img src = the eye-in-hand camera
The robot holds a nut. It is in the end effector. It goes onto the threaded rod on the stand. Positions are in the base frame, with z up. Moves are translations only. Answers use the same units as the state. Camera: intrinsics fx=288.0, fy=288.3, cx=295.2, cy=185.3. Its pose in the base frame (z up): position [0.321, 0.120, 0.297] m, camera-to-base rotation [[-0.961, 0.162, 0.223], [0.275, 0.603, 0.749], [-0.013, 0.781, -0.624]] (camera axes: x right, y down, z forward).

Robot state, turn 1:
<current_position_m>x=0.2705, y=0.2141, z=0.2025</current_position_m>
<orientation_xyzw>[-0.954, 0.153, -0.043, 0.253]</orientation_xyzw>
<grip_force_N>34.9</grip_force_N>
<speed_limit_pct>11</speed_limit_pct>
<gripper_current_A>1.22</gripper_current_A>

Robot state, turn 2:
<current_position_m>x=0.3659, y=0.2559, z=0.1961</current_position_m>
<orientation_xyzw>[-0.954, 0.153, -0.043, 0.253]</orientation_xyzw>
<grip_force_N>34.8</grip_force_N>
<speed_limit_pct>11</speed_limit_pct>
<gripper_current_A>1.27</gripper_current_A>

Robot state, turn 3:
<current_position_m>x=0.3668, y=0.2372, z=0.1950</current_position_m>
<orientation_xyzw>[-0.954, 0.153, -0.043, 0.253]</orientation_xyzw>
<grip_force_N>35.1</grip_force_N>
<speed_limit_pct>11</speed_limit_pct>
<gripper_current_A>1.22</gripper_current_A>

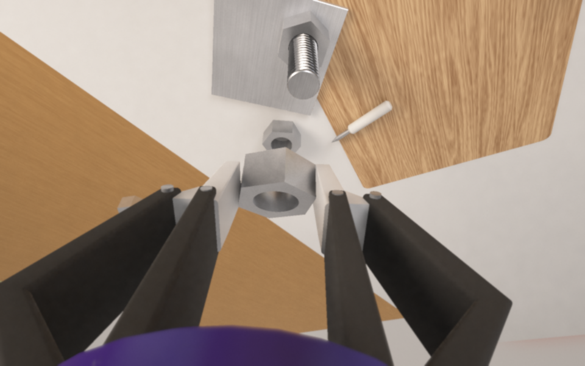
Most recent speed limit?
11%
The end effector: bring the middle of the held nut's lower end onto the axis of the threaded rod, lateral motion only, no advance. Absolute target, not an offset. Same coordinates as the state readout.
x=0.3506, y=0.2342, z=0.1950
